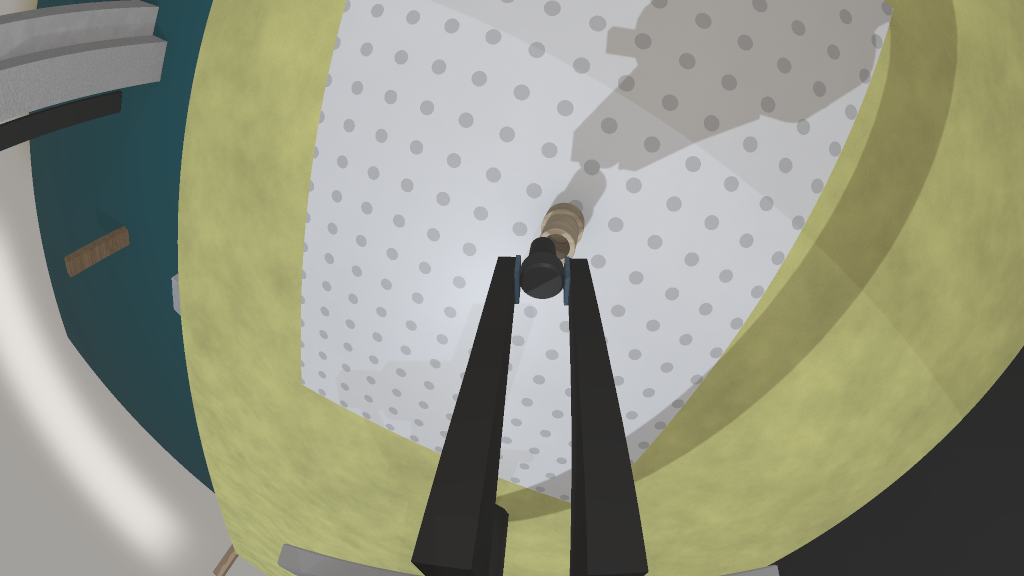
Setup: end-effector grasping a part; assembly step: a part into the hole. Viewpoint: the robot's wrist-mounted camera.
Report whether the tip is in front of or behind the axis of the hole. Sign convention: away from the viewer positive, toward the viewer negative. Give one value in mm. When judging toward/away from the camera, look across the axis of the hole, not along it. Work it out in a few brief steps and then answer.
Tip at [542, 247], hole at [556, 247]
Gap along the axis ≈ 11.5 mm
Pushed straight in, it lands at [546, 238]
Its miss has a component of 5.1 px toward the viewer
Scale that way ≈ 2.09 px/mm
Offset = 5.1 / 2.09 = 2.4 mm
=> -2.4
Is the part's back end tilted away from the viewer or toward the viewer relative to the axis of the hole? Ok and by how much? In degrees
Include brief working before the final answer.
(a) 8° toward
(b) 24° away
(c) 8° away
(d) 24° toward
Tip at [542, 247]
20 mm back along its center line: [542, 275]
If it were straight, that would be at [534, 266]
The difference has a component of 6.7 px away from the viewer
At about 2.39 px/mm, that's 6.7 / 2.39 = 2.8 mm
Its back end leans asin(2.8 / 20) = 8° that way, so its tip points toward the viewer
=> c
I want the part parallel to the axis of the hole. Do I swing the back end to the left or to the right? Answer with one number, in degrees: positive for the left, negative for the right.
11
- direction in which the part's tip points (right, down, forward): [0.07, -0.62, 0.78]
